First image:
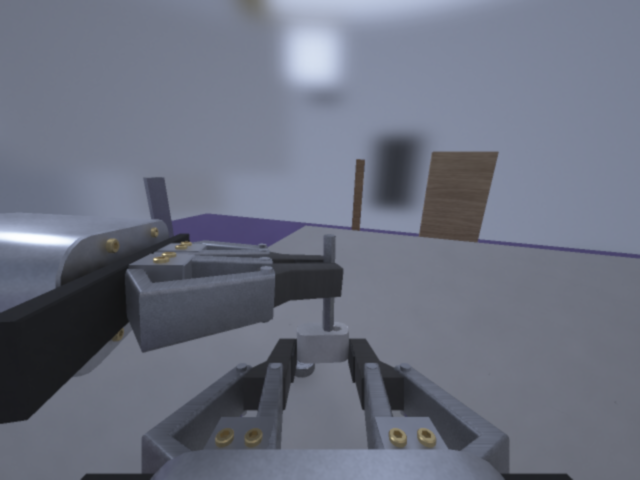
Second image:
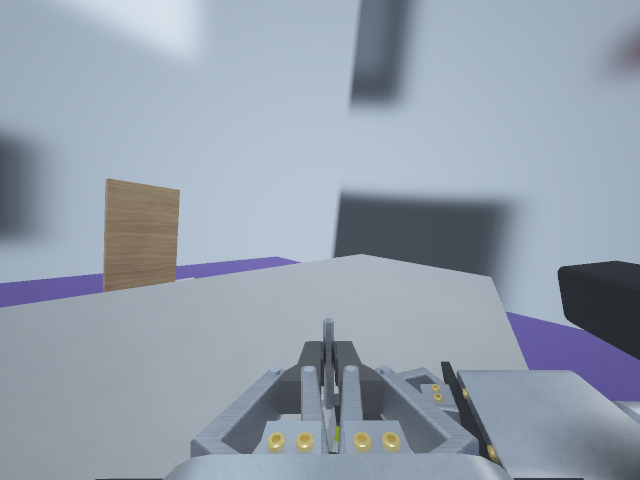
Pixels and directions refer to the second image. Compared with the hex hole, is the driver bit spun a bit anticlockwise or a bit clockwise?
anticlockwise
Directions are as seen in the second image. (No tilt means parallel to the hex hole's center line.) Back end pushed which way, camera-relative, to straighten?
Away from the camera.
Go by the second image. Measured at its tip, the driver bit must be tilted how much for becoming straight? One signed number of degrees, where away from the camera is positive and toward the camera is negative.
-2°
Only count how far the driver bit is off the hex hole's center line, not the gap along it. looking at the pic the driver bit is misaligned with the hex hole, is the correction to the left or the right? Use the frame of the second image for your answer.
to the left
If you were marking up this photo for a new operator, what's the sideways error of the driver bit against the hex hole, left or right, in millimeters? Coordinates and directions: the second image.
Right, 5.0 mm
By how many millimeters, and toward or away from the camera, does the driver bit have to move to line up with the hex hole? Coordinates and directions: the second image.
7.0 mm away from the camera.
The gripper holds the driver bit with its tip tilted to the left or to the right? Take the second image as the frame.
The tip is tilted to the left.
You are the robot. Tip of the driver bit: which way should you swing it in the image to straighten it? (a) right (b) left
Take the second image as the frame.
a
